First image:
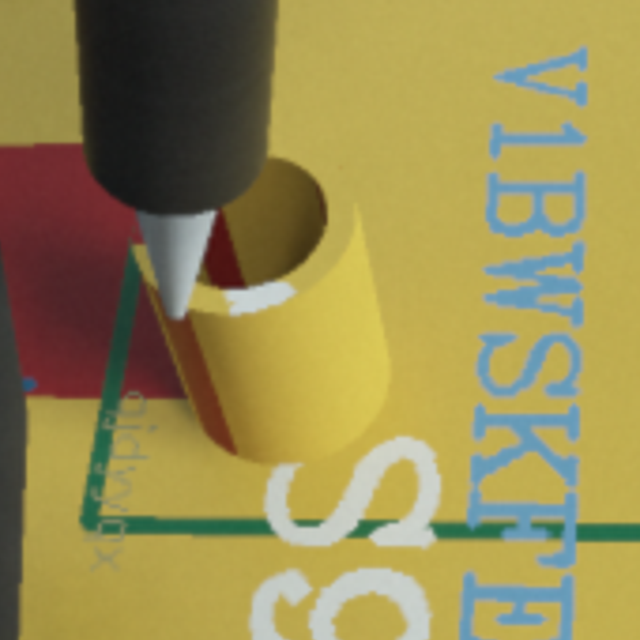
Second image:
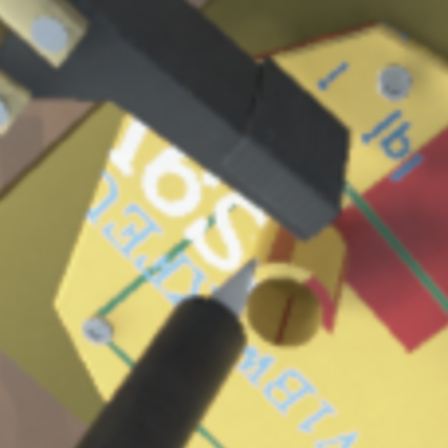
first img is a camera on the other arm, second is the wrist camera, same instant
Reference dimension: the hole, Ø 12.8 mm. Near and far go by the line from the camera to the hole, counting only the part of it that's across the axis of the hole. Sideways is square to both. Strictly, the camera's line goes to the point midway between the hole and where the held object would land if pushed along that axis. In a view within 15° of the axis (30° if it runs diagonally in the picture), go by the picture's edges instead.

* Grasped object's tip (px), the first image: [175, 310]
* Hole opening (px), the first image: [243, 220]
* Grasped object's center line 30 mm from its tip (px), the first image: [176, 42]
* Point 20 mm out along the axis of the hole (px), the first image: [191, 39]
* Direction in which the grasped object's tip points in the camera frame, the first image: [-0.06, 0.49, 0.87]
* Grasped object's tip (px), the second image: [254, 261]
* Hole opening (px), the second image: [283, 312]
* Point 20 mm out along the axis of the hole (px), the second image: [266, 371]
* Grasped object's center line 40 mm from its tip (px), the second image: [157, 408]
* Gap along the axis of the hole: 2.4 mm
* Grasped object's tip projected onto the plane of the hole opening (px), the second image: [256, 255]
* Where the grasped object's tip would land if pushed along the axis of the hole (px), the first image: [182, 329]

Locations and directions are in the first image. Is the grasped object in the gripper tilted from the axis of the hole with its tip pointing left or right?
Left

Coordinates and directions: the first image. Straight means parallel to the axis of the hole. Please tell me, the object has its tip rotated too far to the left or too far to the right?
Too far to the left.

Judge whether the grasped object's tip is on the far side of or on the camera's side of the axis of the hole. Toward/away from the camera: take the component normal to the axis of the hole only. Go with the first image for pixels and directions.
Camera's side

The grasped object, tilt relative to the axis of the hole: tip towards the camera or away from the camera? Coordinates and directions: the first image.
Away

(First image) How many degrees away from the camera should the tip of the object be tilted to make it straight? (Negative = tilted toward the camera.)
-6.8°

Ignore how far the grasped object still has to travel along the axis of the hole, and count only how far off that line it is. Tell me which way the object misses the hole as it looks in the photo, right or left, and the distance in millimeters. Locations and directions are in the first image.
Left, 6.8 millimeters

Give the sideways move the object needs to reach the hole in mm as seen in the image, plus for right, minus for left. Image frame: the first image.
+6.8 mm

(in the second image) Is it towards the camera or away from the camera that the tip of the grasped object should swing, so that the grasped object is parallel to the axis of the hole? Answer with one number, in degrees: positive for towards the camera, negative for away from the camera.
-9.5

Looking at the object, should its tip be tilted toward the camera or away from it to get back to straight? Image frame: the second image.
away
